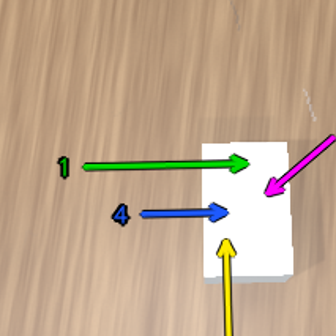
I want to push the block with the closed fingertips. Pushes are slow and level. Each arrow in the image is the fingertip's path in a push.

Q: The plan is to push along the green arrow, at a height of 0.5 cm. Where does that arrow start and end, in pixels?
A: From (85, 167) to (245, 163)

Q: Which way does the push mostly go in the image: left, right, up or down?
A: right

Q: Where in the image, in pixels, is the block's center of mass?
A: (244, 214)

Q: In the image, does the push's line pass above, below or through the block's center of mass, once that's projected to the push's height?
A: Above it

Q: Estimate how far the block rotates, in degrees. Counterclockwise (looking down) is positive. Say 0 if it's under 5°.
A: -44
